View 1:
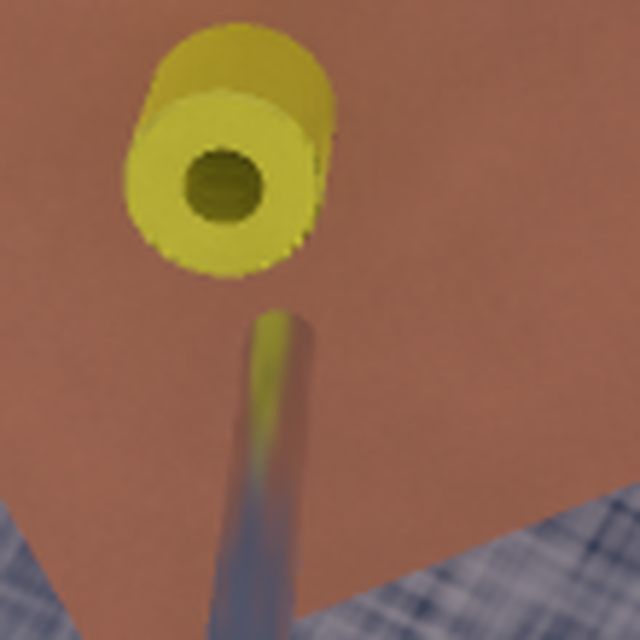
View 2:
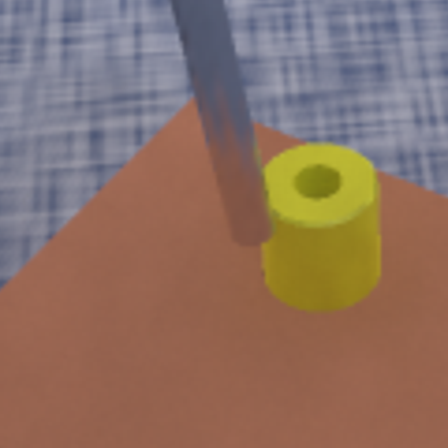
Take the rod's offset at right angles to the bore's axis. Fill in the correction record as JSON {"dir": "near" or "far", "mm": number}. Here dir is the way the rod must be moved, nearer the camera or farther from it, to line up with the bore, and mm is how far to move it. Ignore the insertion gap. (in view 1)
{"dir": "near", "mm": 9.3}
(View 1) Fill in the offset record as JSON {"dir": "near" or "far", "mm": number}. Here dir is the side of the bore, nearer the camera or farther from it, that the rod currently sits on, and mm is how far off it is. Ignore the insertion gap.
{"dir": "far", "mm": 9.3}
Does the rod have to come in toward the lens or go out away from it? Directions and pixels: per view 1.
in
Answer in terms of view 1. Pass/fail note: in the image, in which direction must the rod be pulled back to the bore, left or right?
Left
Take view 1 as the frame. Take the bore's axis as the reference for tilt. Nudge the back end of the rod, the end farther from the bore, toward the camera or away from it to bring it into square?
Toward the camera
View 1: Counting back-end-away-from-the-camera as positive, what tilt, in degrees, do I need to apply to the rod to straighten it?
-6 degrees
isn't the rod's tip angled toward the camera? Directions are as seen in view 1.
yes
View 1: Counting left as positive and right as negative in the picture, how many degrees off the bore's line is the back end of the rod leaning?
-2°
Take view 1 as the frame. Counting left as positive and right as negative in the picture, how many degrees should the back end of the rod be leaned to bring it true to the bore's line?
2°
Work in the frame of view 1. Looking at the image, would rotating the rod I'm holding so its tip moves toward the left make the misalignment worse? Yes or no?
Yes
